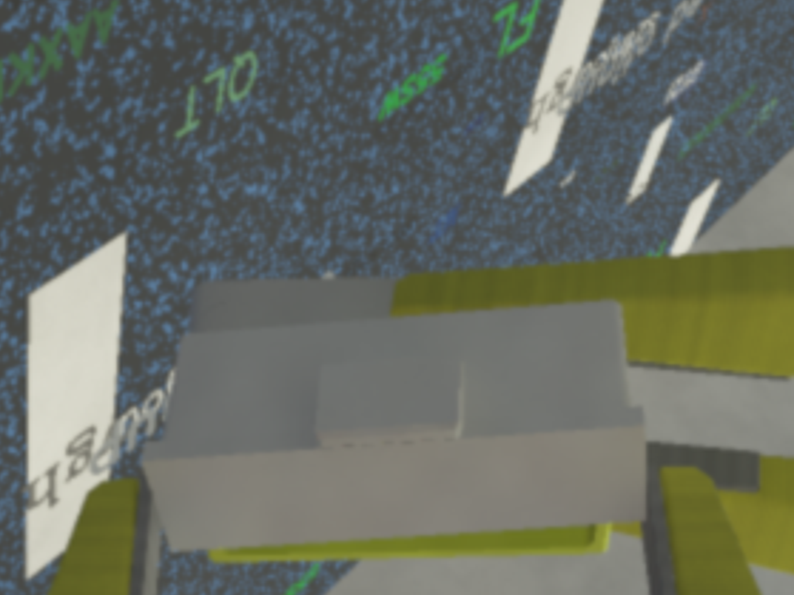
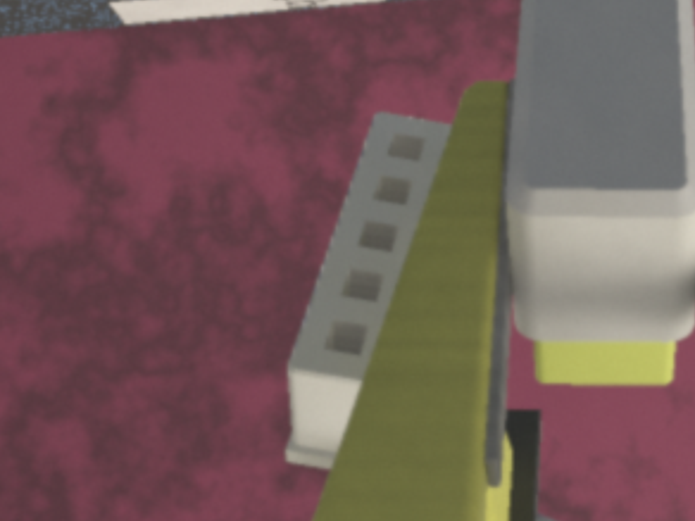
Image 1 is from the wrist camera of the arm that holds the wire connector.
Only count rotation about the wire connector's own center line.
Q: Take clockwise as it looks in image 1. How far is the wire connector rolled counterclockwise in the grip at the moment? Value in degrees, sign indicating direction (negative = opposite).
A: 6
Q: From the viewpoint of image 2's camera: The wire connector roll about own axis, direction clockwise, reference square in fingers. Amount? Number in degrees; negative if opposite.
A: 6
